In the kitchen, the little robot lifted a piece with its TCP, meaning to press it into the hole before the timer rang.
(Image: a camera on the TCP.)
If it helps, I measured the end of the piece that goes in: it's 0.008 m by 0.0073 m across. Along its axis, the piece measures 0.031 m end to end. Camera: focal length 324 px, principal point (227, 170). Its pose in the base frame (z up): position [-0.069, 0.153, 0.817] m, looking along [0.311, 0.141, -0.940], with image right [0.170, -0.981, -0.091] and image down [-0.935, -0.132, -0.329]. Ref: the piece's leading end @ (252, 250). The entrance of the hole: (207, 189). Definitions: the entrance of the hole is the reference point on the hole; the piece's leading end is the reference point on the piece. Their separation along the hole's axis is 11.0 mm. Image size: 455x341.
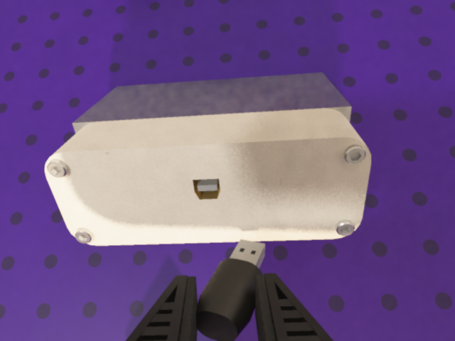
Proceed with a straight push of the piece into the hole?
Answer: No. Swing the piece's back end 18 degrees right and 7 degrees away from the camera, pivoting on its tip. Turn it 2 degrees counterclockwise, as seen from its back end. Shift the piece 15.9 mm left and 14.9 mm toward the camera. Then push it straight in.
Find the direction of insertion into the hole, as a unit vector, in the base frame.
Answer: [0.75, 0.14, -0.65]
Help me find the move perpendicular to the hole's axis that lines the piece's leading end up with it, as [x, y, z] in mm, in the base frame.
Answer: [8.1, 15.7, 12.7]
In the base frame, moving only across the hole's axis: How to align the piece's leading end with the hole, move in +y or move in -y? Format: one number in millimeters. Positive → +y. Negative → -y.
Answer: +15.7
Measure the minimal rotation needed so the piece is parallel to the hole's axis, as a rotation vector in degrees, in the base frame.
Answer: [13, -7, 13]
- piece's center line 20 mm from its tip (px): (231, 293)
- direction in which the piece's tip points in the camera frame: [0.35, -0.35, 0.87]
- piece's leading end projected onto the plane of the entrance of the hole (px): (252, 228)
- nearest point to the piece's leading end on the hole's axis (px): (203, 209)
